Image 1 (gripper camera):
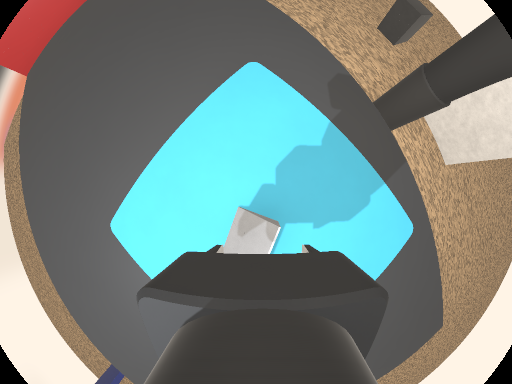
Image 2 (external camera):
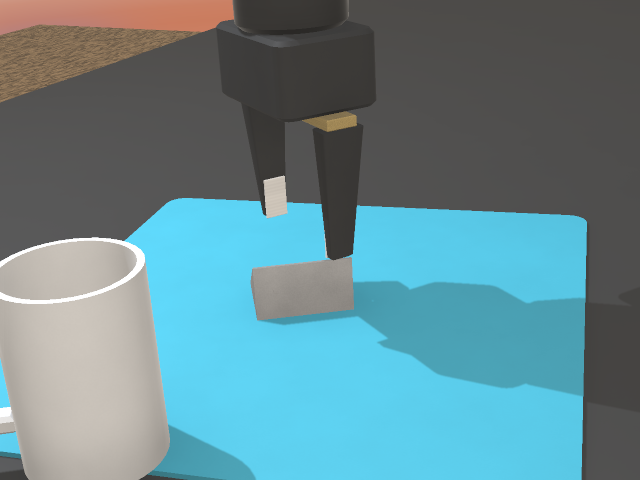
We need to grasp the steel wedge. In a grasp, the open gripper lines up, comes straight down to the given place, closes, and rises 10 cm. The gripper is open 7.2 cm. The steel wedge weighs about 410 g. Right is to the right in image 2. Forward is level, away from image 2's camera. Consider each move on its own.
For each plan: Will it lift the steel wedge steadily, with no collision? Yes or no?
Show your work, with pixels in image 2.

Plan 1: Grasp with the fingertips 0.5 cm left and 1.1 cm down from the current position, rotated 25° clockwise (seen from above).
Open fingertips: (294, 229) and (300, 278)
Their height above the table: 3.6 cm
Way in: clear.
Between the pads: nothing. They close 0.3 cm short of it.
Answer: No

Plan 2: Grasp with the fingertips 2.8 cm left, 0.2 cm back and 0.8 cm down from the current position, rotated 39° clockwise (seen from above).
Open fingertips: (243, 277) and (272, 227)
Their height above the table: 3.9 cm
Way in: clear.
Between the pads: nothing. They close 0.6 cm short of it.
Answer: No
